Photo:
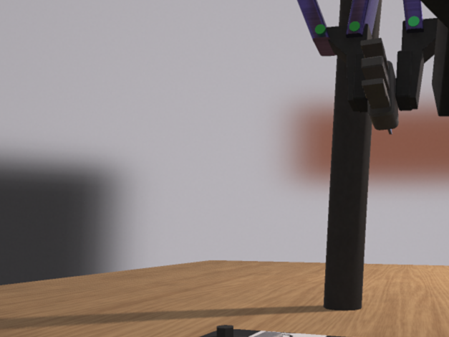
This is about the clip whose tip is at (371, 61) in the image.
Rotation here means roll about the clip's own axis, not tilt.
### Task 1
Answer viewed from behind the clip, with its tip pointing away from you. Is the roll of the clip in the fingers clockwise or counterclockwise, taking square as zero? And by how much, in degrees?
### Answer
Clockwise, 4.9 deg
